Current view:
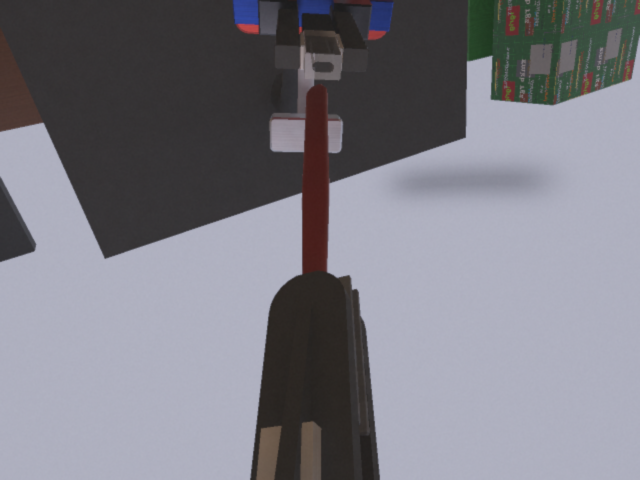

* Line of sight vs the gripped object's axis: 28 deg
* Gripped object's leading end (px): (316, 87)
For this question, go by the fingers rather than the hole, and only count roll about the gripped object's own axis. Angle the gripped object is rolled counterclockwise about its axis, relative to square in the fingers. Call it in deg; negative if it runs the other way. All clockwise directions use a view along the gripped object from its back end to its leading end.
0
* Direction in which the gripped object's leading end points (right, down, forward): [0.00, -0.74, 0.67]
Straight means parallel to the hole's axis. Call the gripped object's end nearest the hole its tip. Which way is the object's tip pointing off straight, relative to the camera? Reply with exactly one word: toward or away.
toward
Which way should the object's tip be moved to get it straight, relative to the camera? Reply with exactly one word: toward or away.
away
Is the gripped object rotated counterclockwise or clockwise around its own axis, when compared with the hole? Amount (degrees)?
Counterclockwise, 25 deg
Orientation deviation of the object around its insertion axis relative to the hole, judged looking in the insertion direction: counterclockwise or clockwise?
counterclockwise
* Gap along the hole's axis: 21 mm
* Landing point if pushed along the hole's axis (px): (314, 68)
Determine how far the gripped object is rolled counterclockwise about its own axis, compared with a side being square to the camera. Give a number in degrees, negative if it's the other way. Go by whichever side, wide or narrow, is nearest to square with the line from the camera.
+22
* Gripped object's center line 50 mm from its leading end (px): (315, 169)
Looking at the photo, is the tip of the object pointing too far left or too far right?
It's pointing too far right.
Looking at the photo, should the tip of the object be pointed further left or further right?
It should be pointed further left.
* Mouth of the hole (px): (323, 67)
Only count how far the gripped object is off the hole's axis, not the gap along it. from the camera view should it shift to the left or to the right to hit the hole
to the right
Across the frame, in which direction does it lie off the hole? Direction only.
left
